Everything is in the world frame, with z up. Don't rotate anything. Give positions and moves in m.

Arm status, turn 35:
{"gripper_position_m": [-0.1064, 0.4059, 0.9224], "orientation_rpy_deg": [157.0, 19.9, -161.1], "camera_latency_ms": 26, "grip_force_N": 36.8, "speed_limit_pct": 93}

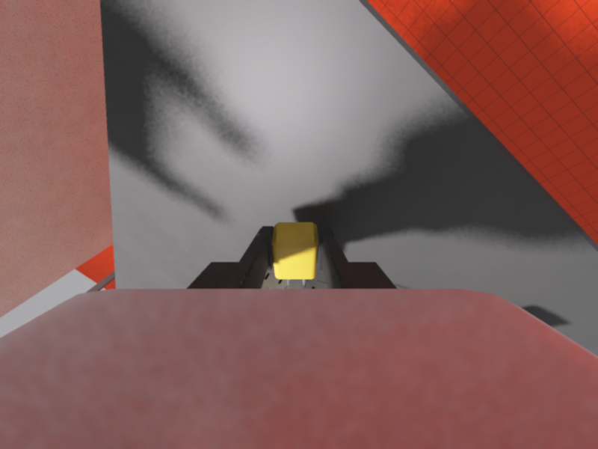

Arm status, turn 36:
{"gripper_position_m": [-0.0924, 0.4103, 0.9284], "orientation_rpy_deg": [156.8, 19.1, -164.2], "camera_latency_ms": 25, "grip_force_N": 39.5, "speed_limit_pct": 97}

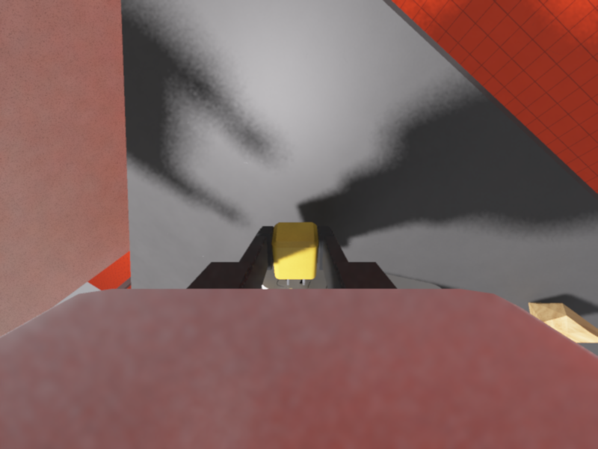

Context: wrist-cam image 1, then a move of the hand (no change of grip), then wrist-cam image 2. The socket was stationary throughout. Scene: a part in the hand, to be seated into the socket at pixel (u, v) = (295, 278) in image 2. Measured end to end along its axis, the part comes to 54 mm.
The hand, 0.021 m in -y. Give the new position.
[-0.0924, 0.3893, 0.9284]

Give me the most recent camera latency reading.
25 ms
